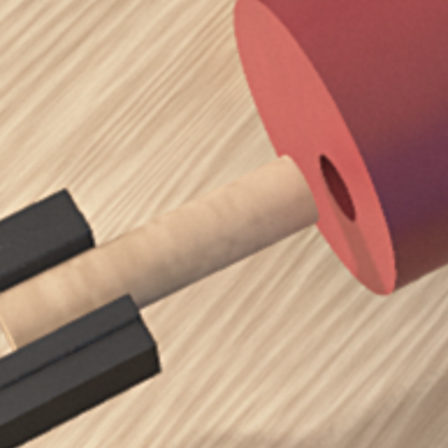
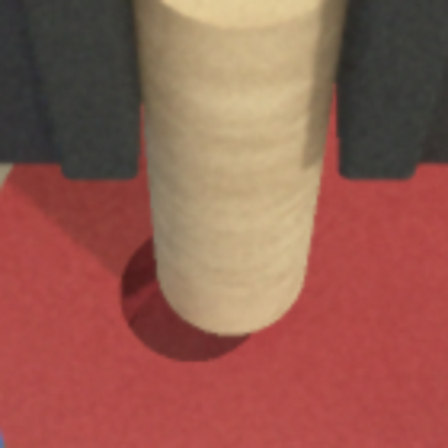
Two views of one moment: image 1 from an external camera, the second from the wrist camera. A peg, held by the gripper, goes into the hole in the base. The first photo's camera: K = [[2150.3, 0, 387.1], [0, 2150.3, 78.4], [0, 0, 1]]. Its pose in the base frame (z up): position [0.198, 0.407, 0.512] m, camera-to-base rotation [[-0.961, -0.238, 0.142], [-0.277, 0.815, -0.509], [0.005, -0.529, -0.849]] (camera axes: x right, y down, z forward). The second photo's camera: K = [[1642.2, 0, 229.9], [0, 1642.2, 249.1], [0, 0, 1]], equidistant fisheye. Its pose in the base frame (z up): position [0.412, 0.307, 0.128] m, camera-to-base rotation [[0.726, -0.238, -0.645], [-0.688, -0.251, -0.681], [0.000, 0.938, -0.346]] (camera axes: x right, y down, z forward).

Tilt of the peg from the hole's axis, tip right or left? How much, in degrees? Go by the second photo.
0 deg

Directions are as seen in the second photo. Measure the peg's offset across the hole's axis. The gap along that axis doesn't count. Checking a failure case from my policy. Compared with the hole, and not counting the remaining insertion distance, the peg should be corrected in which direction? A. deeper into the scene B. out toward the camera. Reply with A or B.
B

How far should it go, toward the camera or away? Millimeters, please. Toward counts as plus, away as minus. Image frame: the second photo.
+1 mm

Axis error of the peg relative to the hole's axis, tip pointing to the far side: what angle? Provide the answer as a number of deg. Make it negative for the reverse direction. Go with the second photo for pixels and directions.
0

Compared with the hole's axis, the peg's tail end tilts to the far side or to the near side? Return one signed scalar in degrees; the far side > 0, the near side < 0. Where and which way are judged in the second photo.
0
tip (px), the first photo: [300, 188]
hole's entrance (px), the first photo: [337, 188]
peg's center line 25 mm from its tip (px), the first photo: [207, 234]
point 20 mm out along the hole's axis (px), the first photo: [263, 225]
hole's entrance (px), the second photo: [192, 292]
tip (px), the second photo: [231, 263]
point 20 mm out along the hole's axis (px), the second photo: [189, 234]
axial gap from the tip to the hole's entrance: 7 mm
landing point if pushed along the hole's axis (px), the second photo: [230, 283]
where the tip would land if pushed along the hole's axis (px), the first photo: [328, 175]
